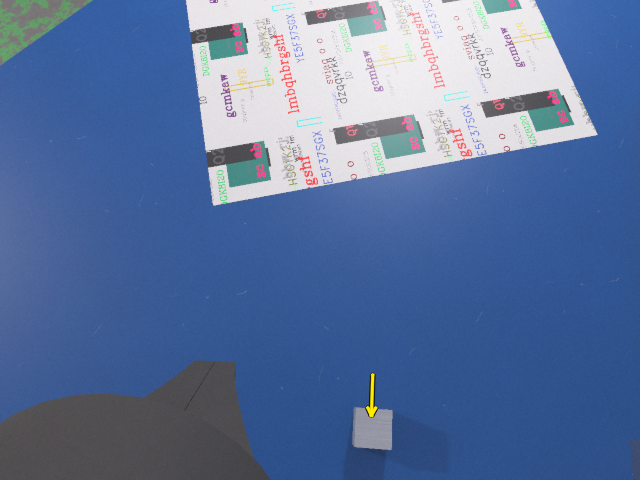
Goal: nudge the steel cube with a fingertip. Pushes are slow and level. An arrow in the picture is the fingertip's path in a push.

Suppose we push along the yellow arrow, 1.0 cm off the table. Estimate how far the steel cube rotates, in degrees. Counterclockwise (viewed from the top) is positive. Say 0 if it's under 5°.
0

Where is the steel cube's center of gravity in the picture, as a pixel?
[371, 427]
